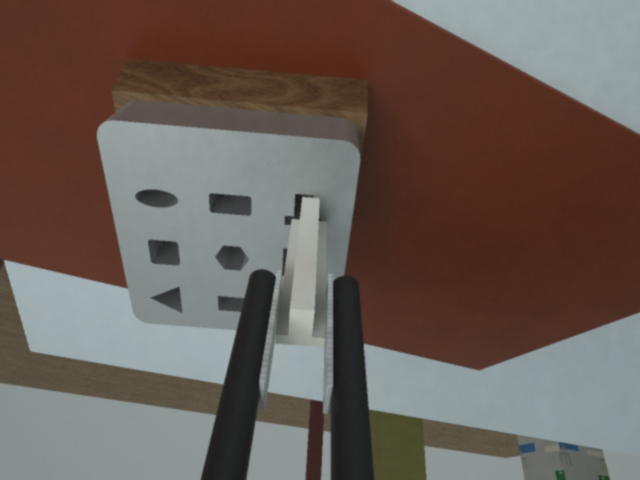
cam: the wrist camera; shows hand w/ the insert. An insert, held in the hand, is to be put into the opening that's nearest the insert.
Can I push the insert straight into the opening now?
Not yet. Shift the insert 2.6 mm left. Then slide it straight in.
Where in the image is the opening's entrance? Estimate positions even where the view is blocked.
(303, 210)
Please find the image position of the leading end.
(309, 213)
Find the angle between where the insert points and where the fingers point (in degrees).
0.0°
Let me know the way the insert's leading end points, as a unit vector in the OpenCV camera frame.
[0.02, -0.56, 0.83]
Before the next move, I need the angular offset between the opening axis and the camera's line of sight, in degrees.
30.4°
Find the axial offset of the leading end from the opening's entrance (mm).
1.6 mm
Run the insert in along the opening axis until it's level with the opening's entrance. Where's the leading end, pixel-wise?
(310, 211)
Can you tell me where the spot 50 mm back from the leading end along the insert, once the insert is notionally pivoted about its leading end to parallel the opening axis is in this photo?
(301, 302)
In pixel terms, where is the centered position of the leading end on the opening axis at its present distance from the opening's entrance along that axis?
(303, 212)
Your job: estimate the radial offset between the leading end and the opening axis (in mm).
2.6 mm
